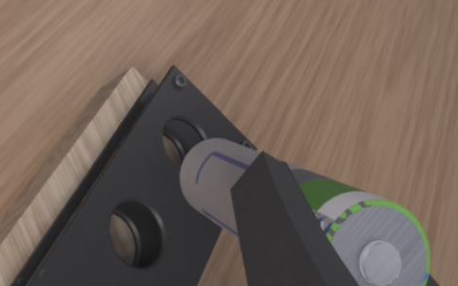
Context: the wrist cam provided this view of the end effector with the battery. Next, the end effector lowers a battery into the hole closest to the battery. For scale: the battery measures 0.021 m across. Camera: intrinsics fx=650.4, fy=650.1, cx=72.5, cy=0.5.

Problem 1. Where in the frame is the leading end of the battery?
(215, 176)

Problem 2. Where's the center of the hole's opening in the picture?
(138, 233)

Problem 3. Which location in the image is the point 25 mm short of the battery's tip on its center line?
(257, 198)

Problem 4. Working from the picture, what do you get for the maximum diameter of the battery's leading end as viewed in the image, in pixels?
77

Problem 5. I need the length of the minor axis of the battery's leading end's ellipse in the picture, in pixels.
71

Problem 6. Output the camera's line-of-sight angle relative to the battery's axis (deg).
25

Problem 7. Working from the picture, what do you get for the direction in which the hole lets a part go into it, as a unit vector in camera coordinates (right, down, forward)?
[-0.51, 0.48, 0.72]

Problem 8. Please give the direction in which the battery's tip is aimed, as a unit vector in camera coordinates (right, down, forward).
[-0.18, 0.06, 0.98]

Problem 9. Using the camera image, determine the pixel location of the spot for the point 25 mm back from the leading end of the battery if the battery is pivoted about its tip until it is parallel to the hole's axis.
(282, 147)

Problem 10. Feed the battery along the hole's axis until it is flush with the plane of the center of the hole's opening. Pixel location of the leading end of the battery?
(117, 218)

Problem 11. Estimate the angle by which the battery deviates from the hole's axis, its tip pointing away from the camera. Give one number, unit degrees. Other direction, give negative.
29

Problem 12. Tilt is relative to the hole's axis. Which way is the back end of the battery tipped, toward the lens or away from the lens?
Toward the lens

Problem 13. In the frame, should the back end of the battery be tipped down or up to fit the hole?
up

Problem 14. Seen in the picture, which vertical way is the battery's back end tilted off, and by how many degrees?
Down, 20°

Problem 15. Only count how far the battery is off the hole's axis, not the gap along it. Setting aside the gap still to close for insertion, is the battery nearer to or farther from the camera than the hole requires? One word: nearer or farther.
nearer
